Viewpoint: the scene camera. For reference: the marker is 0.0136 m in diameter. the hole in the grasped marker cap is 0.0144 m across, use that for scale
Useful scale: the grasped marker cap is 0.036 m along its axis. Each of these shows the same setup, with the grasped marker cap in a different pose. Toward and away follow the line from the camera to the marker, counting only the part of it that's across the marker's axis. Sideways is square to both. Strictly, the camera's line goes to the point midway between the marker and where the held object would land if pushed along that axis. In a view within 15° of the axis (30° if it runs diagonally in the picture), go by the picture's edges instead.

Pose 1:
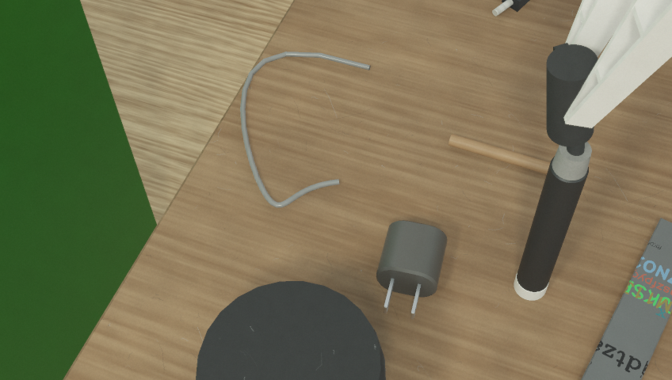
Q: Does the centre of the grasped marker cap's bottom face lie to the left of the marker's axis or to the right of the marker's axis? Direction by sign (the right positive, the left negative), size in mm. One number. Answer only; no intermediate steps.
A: -4
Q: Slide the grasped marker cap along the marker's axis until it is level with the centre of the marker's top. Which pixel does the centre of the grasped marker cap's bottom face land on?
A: [567, 136]
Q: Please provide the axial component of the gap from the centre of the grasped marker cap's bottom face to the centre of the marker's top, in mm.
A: 4 mm

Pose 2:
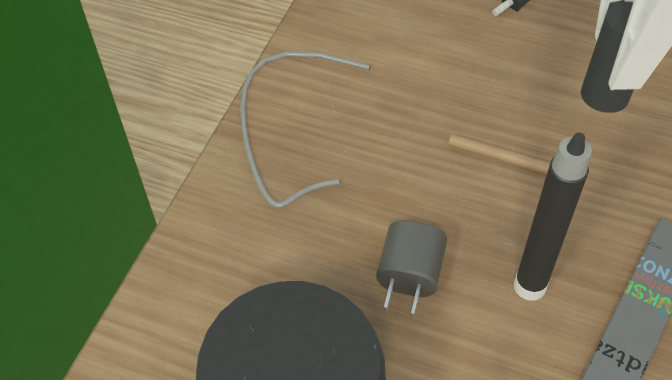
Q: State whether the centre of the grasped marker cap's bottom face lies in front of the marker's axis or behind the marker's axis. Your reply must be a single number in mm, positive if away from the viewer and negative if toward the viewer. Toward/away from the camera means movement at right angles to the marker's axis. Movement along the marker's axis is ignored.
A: 2
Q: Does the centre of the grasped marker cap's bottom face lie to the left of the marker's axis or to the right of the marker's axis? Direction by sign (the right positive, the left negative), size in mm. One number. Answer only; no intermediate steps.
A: 4
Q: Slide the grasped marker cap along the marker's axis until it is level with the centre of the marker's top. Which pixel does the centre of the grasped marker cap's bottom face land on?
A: [590, 135]
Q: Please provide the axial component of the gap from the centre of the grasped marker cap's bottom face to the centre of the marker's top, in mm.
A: 22 mm

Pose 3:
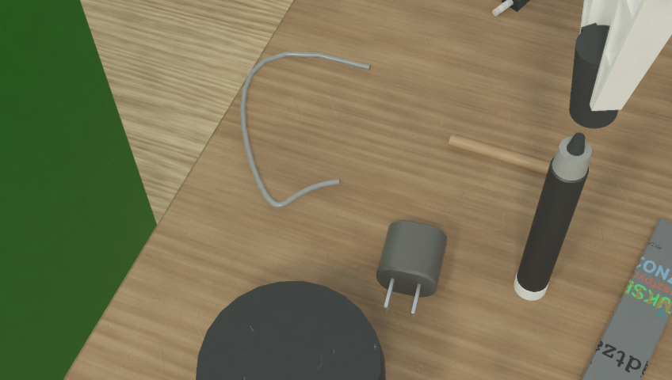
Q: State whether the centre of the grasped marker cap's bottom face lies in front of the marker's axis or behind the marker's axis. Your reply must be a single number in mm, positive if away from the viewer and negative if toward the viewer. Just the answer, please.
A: 1
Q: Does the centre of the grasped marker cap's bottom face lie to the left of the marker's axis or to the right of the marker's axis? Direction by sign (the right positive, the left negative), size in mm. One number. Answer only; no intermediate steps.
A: 2
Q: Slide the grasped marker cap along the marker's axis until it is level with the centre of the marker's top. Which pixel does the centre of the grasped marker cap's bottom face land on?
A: [584, 135]
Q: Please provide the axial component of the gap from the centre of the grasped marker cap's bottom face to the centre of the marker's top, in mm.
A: 15 mm
